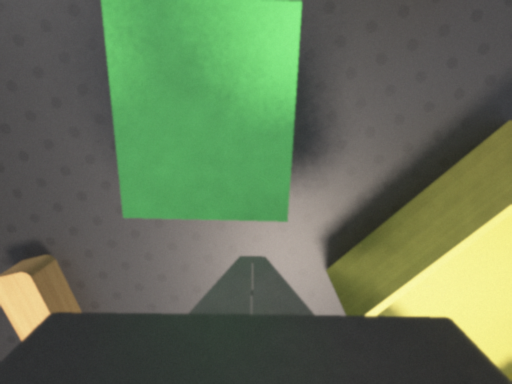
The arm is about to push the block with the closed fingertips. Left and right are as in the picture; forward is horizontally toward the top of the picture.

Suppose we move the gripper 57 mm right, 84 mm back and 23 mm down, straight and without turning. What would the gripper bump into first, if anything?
Nothing

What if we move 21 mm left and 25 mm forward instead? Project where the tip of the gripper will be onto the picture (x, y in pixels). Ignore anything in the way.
[209, 217]
